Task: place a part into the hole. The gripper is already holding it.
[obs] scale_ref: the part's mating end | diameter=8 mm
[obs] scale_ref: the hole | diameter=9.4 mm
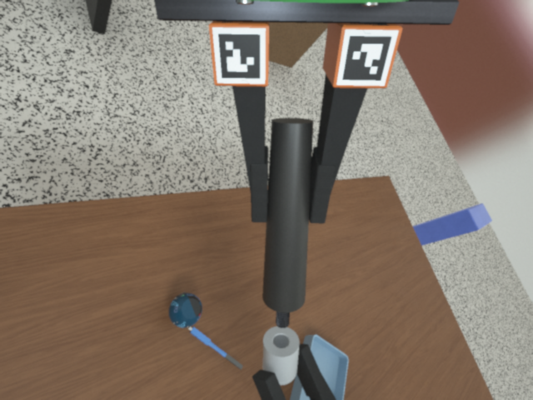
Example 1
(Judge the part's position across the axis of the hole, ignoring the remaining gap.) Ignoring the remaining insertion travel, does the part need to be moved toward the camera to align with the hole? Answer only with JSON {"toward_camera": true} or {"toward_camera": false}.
{"toward_camera": true}
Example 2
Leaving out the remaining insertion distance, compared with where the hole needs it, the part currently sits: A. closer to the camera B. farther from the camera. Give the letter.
B
